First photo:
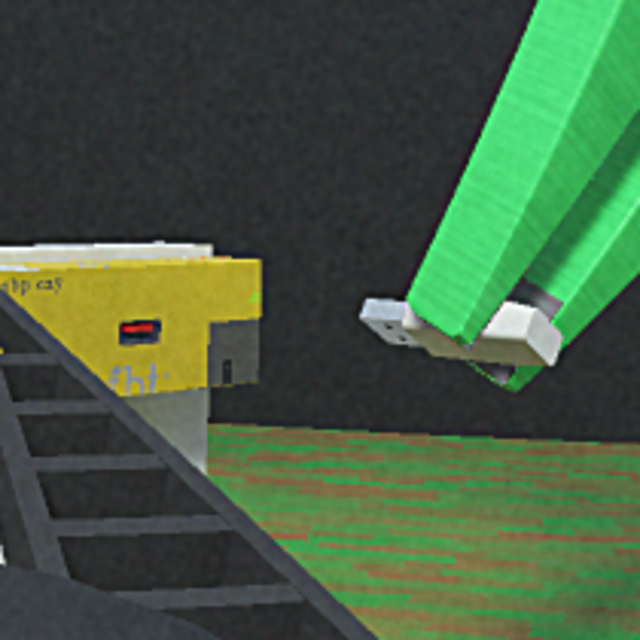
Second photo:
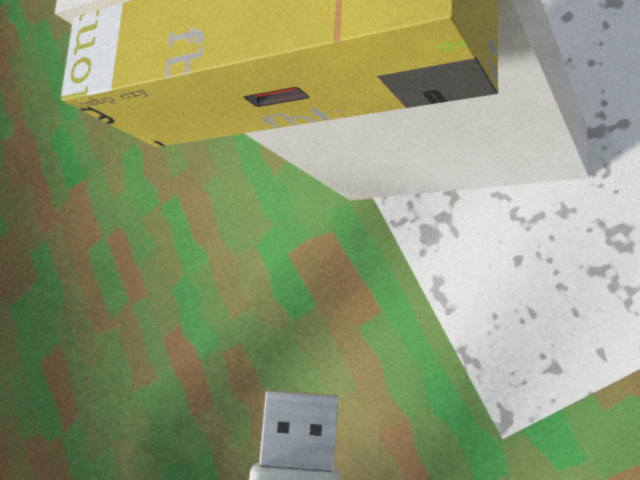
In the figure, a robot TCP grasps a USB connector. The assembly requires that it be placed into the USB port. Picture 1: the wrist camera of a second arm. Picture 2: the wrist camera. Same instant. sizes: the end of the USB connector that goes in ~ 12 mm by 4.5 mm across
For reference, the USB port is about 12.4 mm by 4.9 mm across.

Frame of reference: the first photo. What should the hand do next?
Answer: Roll the USB connector 30 degrees anticlockwise, as seen from its tail end. Move the USB connector 8.0 mm toward the bottom of the picture and 12.9 mm nearer to the camera. Then slide it straight in.
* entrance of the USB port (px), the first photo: [140, 332]
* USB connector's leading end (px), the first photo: [377, 320]
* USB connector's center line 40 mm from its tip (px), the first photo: [536, 336]
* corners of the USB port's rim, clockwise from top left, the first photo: [120, 323], [159, 320], [159, 341], [120, 344]
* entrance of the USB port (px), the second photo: [276, 97]
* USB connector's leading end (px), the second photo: [302, 392]
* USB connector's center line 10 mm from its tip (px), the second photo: [297, 455]
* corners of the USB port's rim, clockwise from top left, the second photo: [244, 97], [296, 87], [308, 97], [257, 106]
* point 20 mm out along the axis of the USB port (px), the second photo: [269, 190]
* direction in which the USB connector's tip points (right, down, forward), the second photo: [0.08, -0.97, 0.22]
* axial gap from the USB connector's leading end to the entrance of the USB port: 58.4 mm
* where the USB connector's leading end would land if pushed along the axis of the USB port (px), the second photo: [321, 72]
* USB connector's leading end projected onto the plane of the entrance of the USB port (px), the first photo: [183, 302]
